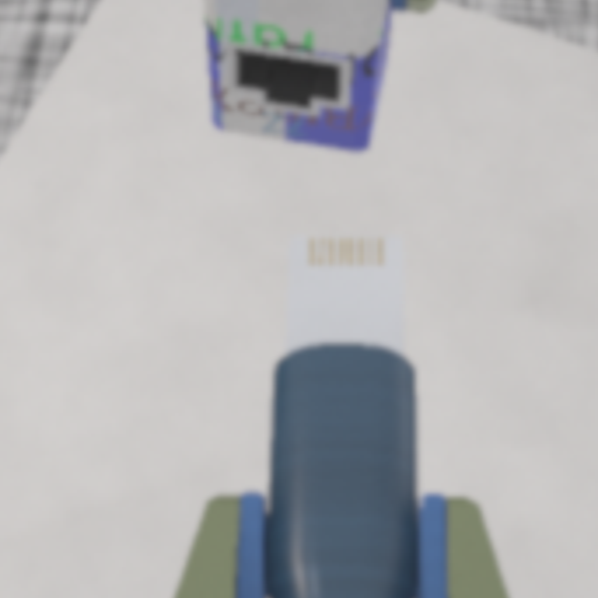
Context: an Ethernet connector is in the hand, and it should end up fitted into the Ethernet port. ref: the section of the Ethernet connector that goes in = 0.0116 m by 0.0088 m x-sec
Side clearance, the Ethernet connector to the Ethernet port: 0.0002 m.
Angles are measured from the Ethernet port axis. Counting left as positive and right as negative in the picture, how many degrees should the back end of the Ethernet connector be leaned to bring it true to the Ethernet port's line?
9°
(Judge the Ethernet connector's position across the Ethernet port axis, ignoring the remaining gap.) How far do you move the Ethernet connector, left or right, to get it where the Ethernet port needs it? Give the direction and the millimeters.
10.4 mm left
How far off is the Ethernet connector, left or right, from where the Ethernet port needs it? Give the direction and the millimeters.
10.4 mm right
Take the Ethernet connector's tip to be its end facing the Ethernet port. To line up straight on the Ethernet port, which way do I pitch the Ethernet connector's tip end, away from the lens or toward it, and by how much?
Toward the lens, 6°
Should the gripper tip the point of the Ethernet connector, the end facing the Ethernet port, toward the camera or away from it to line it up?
Toward the camera
